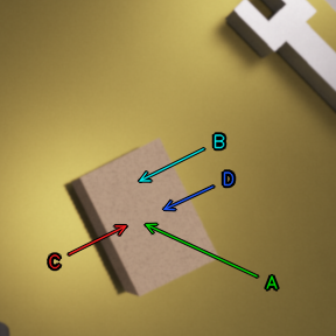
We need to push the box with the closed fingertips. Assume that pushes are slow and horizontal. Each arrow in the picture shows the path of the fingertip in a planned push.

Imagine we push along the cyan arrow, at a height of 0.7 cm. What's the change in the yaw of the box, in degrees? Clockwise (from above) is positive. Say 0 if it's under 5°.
-22
